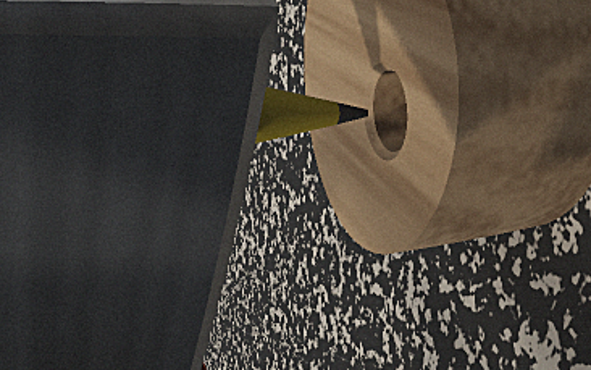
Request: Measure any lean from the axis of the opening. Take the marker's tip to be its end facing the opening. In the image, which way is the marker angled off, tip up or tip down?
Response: Tip down

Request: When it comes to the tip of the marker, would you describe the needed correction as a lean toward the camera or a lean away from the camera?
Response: Toward

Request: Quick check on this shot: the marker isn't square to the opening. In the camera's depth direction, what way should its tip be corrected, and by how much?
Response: Toward the camera, 2.5°
